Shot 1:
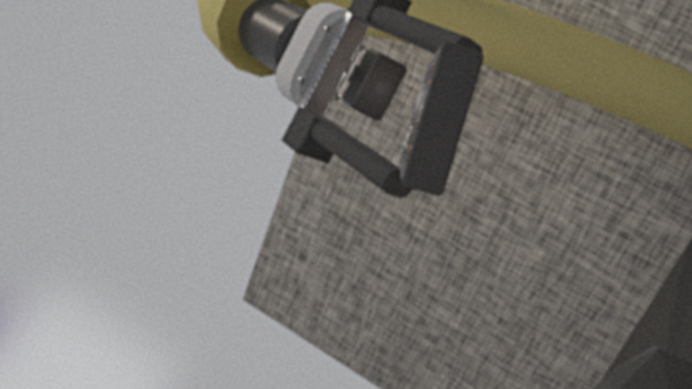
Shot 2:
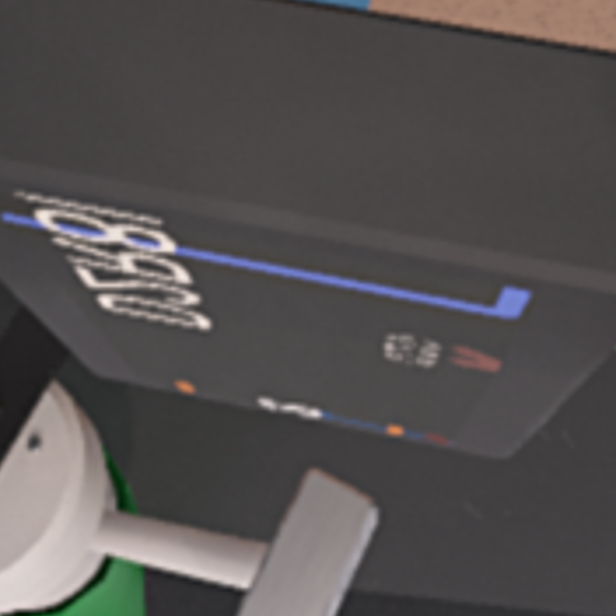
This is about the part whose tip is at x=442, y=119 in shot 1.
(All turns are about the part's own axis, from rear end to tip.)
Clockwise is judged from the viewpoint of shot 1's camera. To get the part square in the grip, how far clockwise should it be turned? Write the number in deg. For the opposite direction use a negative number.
11

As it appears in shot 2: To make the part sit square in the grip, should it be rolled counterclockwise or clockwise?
Counterclockwise

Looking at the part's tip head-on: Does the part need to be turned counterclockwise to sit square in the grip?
No
